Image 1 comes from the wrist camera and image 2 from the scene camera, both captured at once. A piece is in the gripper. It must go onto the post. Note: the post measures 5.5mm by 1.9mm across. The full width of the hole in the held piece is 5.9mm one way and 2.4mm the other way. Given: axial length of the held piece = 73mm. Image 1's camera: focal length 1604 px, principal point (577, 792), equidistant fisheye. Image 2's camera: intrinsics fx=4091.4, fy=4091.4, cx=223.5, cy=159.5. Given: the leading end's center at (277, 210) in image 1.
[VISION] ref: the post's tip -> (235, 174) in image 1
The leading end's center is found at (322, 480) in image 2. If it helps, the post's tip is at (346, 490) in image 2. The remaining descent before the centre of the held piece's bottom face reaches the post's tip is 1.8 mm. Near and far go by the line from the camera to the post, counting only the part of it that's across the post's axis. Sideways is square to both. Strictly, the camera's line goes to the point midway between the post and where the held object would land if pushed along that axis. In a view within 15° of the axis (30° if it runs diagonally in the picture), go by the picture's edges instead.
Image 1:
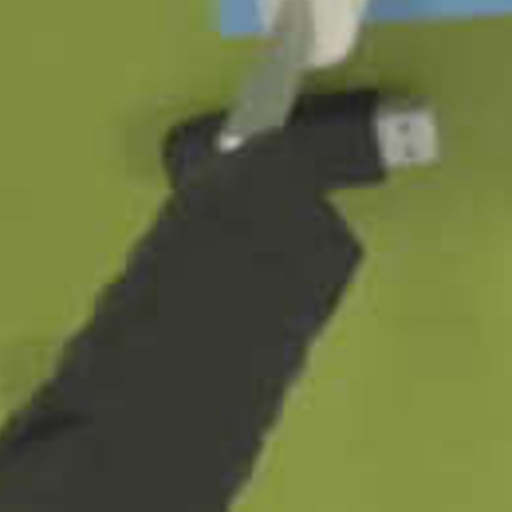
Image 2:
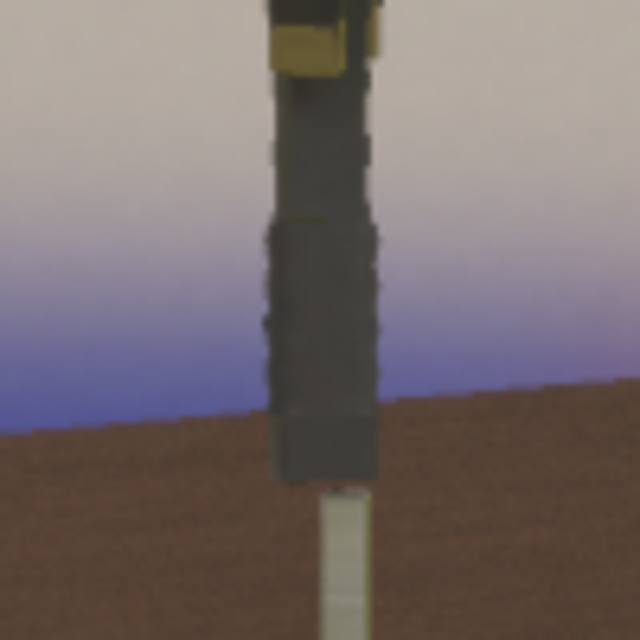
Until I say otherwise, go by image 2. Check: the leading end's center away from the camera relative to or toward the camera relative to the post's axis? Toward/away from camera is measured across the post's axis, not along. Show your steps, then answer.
Image 2: leading end at (322, 480), post at (346, 490)
Image 1: leading end at (277, 210), post at (235, 174)
Let g be the gap along the axis, d the offset away from image 2's camera, and s the offset to the right in image 2
s ≈ -3.1 mm
In image 2 it looks 1.2 mm out along the axis: 0.98 g + 0.2 d = 1.2
In image 1 it looks 3.9 mm across the axis (right is positive): -0.76 d - 0.65 s = 3.9
Solving: g = 1.7 mm, d = -2.5 mm
Answer: Toward

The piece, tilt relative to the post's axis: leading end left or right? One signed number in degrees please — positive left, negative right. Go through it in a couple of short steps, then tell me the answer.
Leading end at (322, 480)
30 mm back along its center line: (321, 244)
If it were straight, that would be at (325, 246)
The difference has a component of 4.3 px left
At about 7.89 px/mm, that's 4.3 / 7.89 = 0.5 mm
Its back end leans asin(0.5 / 30) = 1° that way, so its leading end points right
Answer: -1

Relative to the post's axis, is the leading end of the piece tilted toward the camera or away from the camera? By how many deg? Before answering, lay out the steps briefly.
If it were straight, the piece would be seen about 79° from end-on
It's seen about 89° from end-on
Its back end leans 89 - 79 = 10° away from the camera, so its leading end points toward the camera
Answer: Toward, 10°

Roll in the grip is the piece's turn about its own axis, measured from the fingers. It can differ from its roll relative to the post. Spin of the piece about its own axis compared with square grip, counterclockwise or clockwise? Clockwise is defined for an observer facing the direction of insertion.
Counterclockwise

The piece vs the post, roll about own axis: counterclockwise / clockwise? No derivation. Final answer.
Counterclockwise

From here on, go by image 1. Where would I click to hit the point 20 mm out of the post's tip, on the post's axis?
(180, 310)

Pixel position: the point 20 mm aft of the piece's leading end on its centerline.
(183, 369)

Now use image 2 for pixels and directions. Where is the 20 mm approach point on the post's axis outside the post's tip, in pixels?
(348, 335)

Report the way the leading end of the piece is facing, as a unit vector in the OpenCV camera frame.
[0.00, 1.00, -0.06]

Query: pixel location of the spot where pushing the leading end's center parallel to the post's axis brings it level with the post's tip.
(322, 494)

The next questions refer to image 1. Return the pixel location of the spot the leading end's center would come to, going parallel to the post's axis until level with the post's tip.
(281, 199)

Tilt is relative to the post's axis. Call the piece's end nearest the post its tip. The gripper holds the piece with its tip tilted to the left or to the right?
The tip is tilted to the right.

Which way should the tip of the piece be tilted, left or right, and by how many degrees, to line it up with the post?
Left, 7 degrees

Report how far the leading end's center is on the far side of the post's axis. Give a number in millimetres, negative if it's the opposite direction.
0.8

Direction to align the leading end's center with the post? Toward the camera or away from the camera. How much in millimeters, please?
Toward, 0.8 mm
